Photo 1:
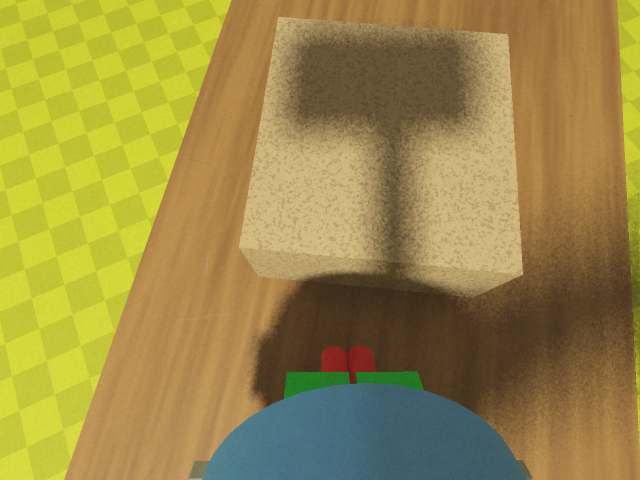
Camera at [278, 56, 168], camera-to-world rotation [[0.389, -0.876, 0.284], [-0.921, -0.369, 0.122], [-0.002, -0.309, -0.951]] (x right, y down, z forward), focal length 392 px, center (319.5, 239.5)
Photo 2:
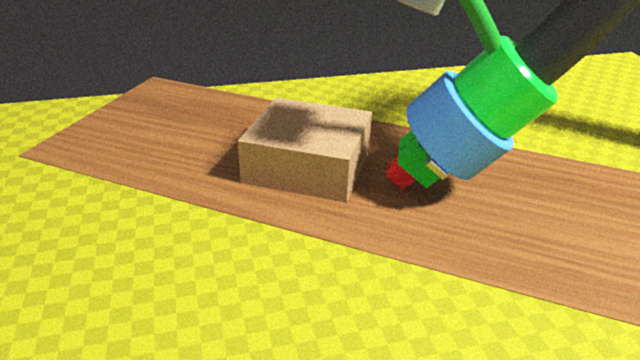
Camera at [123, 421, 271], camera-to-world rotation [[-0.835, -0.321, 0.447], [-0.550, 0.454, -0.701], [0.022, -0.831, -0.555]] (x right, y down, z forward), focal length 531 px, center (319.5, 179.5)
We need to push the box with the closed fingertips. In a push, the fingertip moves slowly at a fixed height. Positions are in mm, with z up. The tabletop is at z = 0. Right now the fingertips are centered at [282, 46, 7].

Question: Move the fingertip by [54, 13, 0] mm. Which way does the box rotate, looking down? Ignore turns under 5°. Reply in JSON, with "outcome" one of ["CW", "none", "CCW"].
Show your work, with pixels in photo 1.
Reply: The push goes from [346, 368] to [365, 236].
In photo 1, it goes mostly up.
The center of mass is at [378, 160]. Projected to the push's height, it's at [373, 176].
The push's line passes through the center of mass.
Pushing up, through the center of mass, slides it with almost no turn.
Answer: {"outcome": "none"}
